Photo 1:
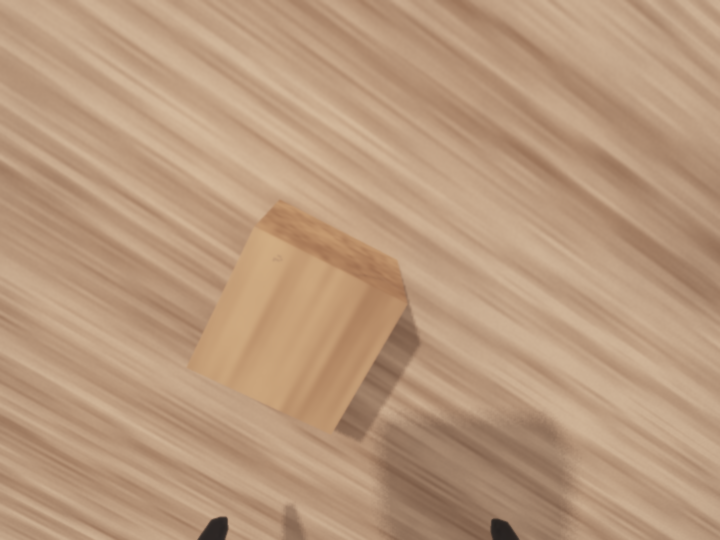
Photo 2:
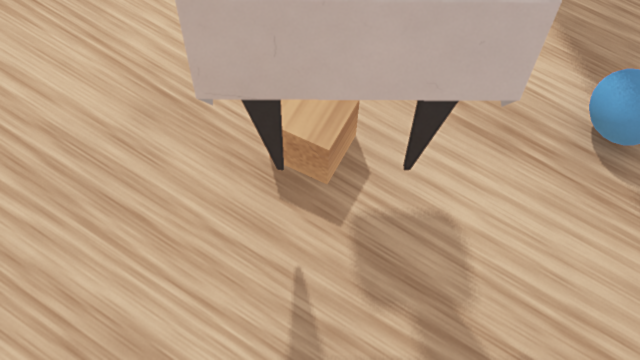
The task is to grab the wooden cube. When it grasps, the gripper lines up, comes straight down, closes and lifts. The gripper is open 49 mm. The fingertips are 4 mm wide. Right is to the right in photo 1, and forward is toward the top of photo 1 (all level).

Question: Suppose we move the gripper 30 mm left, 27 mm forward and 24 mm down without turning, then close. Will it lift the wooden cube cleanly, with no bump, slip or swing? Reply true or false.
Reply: false

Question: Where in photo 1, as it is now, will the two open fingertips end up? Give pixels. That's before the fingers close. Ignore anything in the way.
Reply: (106, 338) and (334, 340)

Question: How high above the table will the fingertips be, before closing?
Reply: 16 mm
